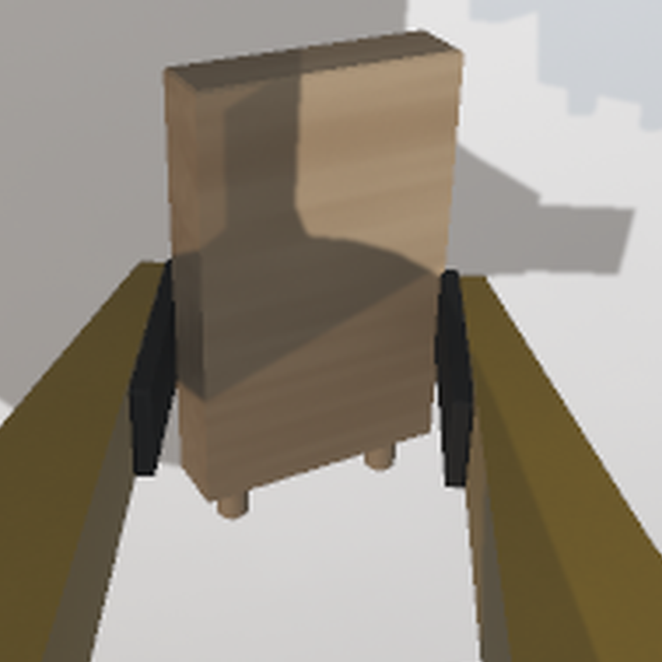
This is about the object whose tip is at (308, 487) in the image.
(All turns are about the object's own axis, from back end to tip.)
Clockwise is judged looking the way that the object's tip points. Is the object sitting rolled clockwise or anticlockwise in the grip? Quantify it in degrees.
31 deg anticlockwise
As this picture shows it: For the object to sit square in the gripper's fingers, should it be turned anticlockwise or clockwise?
Clockwise
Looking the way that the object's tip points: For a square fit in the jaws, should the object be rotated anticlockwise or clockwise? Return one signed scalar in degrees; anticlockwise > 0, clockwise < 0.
-31
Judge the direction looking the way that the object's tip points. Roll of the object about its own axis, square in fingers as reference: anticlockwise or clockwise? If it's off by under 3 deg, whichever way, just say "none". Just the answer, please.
Anticlockwise
